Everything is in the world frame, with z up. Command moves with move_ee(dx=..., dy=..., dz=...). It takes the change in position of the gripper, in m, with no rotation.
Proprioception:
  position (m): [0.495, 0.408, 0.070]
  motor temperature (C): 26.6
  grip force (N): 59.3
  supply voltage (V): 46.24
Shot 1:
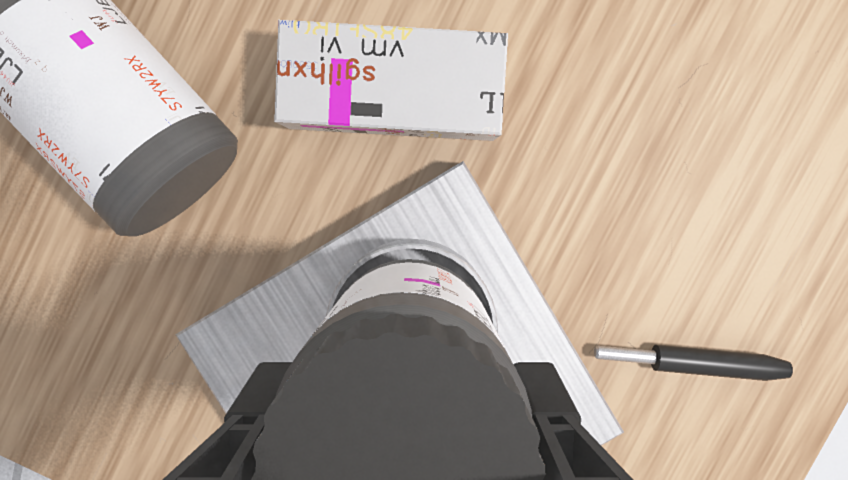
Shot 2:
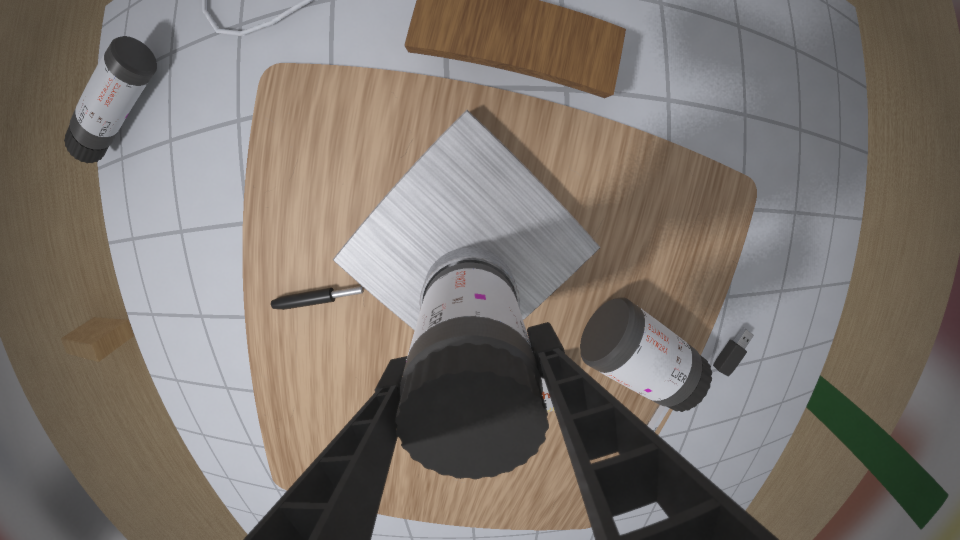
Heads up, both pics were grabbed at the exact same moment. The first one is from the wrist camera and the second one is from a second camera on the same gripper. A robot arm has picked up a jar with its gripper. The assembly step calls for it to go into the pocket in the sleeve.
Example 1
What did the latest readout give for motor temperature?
26.6 C
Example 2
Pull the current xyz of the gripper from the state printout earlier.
[0.495, 0.408, 0.070]
